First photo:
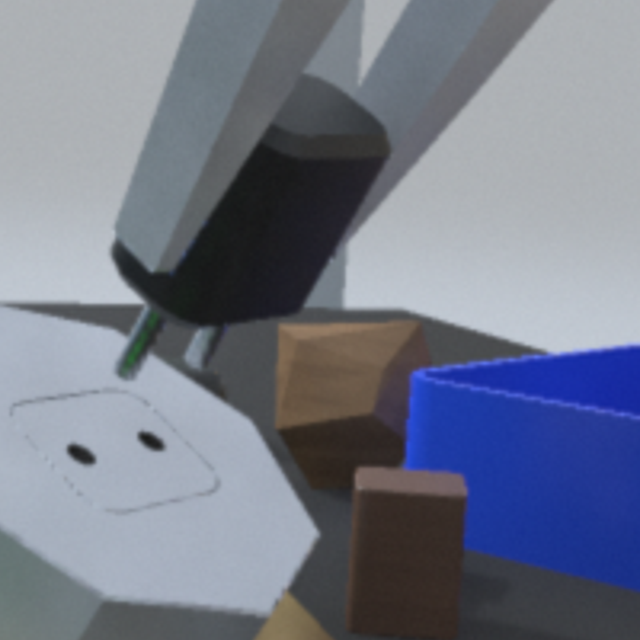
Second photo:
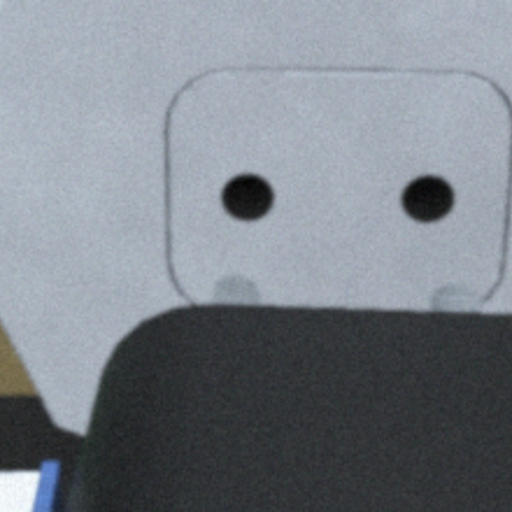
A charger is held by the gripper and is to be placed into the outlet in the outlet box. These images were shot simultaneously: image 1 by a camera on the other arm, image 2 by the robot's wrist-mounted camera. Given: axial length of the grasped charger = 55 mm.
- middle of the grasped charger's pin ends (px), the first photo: (159,369)
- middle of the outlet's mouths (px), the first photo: (117,447)
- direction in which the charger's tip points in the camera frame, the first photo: [-0.46, 0.81, 0.35]
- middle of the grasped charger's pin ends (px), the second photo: (343,297)
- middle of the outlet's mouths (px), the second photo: (337,198)
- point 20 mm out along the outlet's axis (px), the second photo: (359,312)
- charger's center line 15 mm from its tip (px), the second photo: (356,413)
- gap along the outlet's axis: 17.9 mm
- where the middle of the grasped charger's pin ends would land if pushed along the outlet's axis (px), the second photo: (326,197)
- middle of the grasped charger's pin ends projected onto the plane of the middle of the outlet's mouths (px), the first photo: (112,448)

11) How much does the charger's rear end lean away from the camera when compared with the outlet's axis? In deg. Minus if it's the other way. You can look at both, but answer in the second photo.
-1.2

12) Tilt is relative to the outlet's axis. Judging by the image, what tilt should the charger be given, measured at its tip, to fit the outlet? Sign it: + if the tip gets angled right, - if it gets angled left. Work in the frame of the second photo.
-2.0°

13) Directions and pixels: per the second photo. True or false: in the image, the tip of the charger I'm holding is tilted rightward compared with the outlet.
True

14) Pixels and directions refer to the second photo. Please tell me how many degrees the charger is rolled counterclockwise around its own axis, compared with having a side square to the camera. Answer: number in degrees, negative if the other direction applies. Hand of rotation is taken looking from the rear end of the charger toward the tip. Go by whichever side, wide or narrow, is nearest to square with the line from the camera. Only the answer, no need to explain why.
-7.2

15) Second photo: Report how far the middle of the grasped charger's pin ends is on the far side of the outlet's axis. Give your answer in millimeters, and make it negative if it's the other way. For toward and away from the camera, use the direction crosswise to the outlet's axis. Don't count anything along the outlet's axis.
-0.3
